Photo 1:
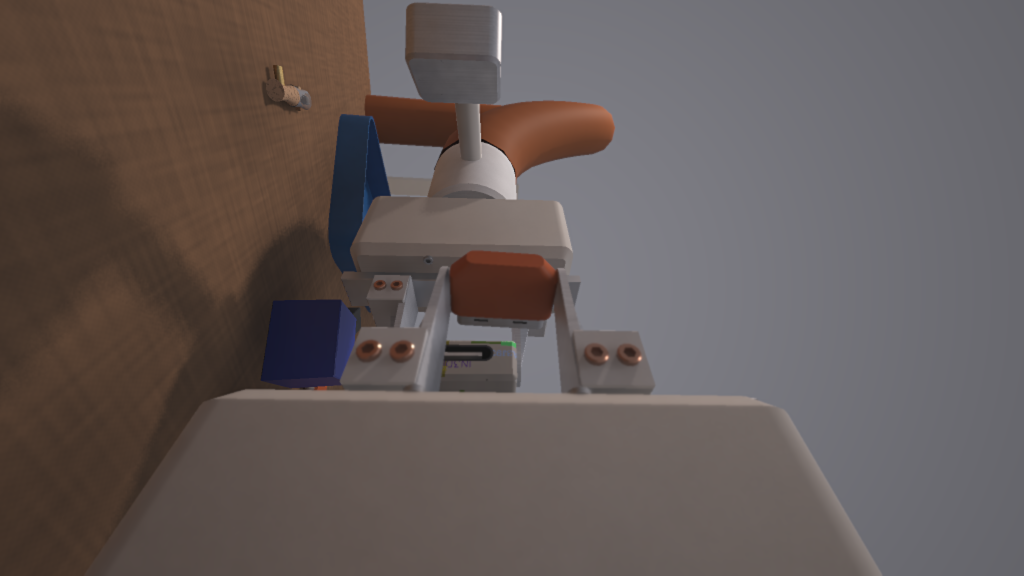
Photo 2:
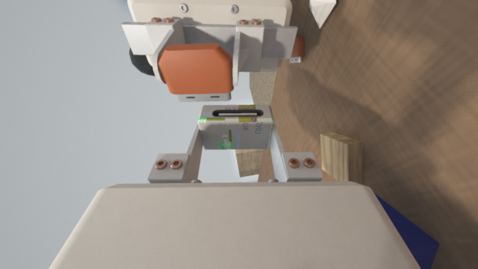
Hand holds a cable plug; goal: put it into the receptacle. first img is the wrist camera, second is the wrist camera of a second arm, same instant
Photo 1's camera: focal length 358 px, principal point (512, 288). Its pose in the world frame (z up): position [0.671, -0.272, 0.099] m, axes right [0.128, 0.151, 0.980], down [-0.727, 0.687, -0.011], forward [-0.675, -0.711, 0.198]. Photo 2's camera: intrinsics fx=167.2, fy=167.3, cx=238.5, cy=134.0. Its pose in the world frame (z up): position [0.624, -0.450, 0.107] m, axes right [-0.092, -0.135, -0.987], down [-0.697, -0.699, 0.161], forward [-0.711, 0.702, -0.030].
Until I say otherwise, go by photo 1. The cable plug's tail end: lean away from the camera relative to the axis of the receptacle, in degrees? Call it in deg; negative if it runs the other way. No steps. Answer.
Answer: 3

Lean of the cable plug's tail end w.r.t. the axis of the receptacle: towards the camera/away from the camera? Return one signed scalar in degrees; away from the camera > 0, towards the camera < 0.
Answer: 3

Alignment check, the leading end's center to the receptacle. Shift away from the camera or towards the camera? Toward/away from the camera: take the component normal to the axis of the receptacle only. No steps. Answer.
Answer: towards

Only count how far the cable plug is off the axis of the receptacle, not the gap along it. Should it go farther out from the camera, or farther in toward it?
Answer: Farther in toward the camera, 2 mm.

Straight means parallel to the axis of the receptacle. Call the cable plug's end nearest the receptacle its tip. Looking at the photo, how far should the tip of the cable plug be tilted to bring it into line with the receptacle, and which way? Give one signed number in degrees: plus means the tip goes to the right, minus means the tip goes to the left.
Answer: 2°

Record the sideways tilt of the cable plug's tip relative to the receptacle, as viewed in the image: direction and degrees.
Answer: Left, 2°

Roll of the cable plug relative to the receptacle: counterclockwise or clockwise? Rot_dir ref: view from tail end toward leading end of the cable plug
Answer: clockwise

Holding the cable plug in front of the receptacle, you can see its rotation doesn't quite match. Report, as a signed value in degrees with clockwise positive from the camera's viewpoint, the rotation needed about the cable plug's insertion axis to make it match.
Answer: -2 degrees

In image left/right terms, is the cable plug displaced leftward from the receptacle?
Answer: No

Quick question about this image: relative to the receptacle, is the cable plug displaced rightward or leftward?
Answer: It's displaced rightward.

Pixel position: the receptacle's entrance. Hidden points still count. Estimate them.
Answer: (449, 352)

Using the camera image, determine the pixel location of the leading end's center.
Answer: (500, 322)

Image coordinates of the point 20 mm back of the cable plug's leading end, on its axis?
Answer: (503, 282)

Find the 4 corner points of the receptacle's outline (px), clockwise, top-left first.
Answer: (408, 346), (490, 347), (490, 359), (406, 358)

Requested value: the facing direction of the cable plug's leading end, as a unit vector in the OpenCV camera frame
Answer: [-0.08, 0.76, 0.65]

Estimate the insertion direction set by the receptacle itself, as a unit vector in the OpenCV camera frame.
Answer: [-0.04, 0.72, 0.69]

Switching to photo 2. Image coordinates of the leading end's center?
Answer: (204, 99)

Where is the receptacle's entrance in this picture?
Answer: (237, 113)

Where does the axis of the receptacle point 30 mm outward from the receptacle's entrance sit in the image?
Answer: (237, 70)

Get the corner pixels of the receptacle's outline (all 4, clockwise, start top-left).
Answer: (214, 110), (261, 110), (262, 115), (213, 116)

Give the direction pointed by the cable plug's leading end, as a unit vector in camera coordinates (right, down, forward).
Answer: [0.04, 0.67, 0.74]

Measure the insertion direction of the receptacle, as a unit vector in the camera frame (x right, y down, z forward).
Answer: [0.01, 0.71, 0.71]

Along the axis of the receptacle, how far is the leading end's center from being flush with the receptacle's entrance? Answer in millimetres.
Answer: 14 mm

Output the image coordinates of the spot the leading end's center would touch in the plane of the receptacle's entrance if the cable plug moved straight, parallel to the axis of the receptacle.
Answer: (207, 117)

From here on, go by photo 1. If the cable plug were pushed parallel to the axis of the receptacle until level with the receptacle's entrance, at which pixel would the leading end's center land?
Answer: (499, 345)

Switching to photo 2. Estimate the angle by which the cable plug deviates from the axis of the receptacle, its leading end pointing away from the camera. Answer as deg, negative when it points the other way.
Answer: 3
